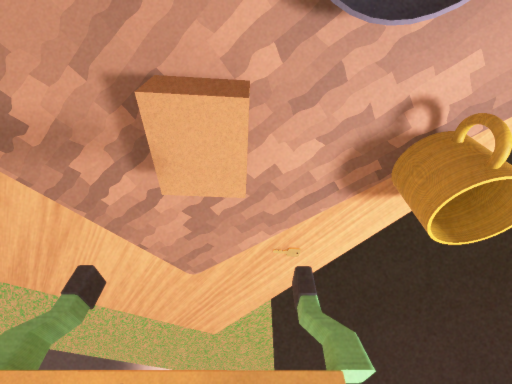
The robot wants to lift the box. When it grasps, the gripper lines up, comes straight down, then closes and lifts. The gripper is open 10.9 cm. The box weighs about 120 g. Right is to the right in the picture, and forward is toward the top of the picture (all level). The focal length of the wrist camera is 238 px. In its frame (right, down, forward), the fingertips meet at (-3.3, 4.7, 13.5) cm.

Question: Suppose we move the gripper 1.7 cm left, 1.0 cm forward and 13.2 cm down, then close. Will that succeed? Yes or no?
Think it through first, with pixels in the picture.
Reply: Open fingertips: (146, 143) and (259, 144)
Their height above the table: 3.7 cm
Way in: clear.
The fingers overlap it by 1.1 cm from their tips.
Width at the pads: 9.0 cm
Once gripped, the pads press on it head-on.
Weight: about 120 g
Center of mass: (203, 141), 0.4 cm horizontally from the middle of where it's gripped
The pads can hold that.
Answer: Yes
